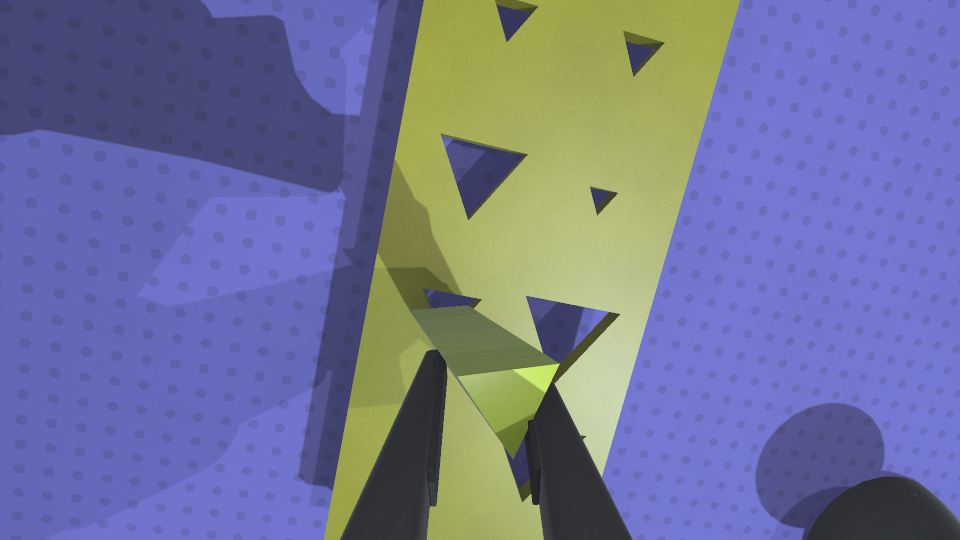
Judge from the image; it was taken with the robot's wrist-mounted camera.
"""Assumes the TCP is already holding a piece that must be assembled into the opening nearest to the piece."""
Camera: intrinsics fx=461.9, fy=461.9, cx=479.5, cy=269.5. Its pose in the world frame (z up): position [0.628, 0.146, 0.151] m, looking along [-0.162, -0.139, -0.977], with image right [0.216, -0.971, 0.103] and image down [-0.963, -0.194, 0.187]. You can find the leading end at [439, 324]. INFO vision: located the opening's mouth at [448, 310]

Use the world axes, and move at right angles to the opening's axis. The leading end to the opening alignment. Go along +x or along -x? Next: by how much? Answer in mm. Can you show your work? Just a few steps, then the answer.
Move right ≈ 3.0 mm, along [0.29, -0.96, 0.00]
Move farther from the camera ≈ -3.2 mm, along [-0.96, -0.29, 0.00]
x: 3.0 × 0.29 + -3.2 × -0.96 = 3.9 mm
Final answer: 3.9 mm +x

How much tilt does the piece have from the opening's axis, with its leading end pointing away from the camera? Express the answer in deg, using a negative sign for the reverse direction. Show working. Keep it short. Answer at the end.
Leading end at [439, 324]
50 mm back along its center line: [491, 379]
If it were straight, that would be at [444, 411]
The difference has a component of 23.8 px closer to the camera
At about 5.3 px/mm, that's 23.8 / 5.3 = 4.5 mm
Its back end leans asin(4.5 / 50) = 5° that way, so its leading end points farther from the camera
Final answer: 5

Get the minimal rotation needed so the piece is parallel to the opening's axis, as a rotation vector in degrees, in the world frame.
[-8, -8, 0]

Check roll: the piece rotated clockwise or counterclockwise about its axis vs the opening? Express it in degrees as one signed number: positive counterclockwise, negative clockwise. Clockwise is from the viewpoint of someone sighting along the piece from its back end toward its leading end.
14

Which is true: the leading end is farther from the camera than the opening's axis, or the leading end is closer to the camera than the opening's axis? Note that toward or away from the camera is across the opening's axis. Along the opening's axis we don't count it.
farther

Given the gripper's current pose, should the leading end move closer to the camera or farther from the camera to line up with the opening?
closer

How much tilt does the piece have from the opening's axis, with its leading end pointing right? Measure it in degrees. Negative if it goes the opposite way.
-10

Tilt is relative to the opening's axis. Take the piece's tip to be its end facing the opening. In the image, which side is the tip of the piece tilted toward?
Left

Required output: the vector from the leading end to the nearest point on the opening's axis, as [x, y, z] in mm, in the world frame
[3.9, -1.9, 0.0]

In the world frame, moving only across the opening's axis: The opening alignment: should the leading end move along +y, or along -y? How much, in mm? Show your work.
Move right ≈ 3.0 mm, along [0.29, -0.96, 0.00]
Move farther from the camera ≈ -3.2 mm, along [-0.96, -0.29, 0.00]
y: 3.0 × -0.96 + -3.2 × -0.29 = -2.0 mm
Final answer: 2.0 mm -y

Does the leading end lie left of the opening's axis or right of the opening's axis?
left

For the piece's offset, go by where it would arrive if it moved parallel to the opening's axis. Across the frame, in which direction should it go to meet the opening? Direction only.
right

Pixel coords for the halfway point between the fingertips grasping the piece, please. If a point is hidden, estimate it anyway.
[482, 361]

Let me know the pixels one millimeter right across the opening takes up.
3.5

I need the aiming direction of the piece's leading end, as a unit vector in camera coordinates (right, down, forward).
[-0.27, -0.08, 0.96]

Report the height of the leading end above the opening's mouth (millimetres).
2.0

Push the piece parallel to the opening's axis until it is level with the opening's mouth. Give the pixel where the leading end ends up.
[439, 322]
